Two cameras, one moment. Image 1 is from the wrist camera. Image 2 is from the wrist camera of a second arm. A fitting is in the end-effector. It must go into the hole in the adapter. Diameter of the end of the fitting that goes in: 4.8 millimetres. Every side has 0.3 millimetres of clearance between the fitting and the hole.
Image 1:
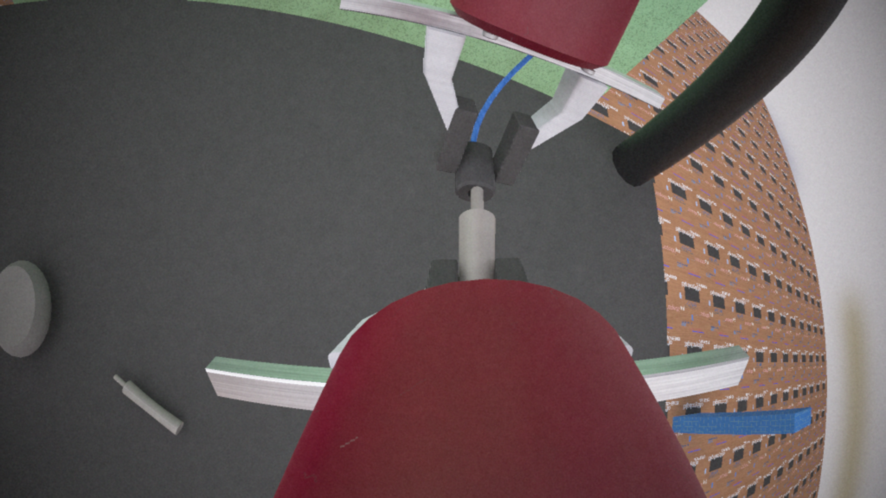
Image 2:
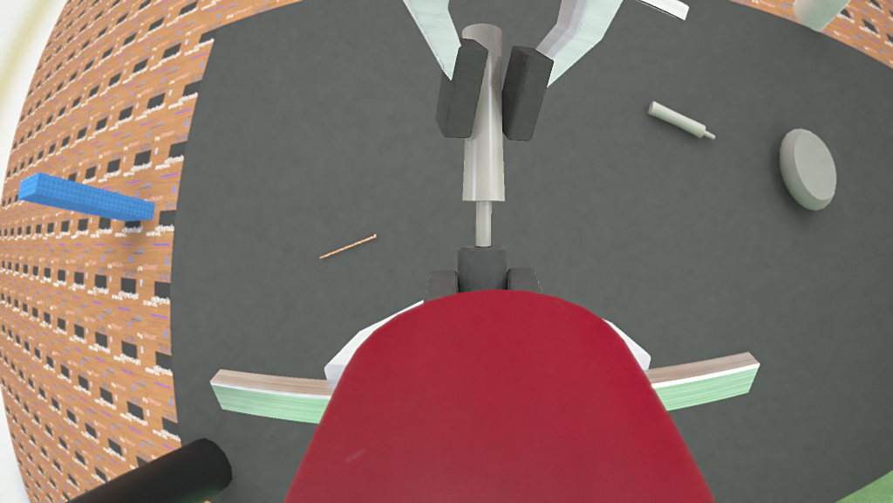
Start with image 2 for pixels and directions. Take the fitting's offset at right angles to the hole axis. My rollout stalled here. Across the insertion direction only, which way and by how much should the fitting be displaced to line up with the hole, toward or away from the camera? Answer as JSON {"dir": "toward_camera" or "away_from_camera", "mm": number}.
{"dir": "away_from_camera", "mm": 3.0}
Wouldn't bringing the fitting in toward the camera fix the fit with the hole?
No
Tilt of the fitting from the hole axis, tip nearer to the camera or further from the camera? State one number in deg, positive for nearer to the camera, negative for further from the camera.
-2
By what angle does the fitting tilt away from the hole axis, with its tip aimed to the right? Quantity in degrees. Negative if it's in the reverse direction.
-3
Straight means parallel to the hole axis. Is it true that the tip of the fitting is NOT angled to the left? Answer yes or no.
no
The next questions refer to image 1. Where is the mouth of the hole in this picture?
[474, 193]
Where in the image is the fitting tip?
[477, 190]
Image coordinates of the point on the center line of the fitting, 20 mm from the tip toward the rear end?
[477, 232]
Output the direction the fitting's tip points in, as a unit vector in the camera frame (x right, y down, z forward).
[0.05, -0.86, 0.52]
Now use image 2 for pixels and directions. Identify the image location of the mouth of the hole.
[483, 246]
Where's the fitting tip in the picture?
[483, 245]
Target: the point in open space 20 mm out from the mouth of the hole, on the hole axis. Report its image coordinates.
[481, 185]
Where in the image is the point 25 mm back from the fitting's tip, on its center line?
[483, 167]
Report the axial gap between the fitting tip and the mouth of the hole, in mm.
0.3
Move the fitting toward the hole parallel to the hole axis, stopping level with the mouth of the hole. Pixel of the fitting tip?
[483, 246]
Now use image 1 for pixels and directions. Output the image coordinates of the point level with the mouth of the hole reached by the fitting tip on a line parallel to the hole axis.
[477, 189]
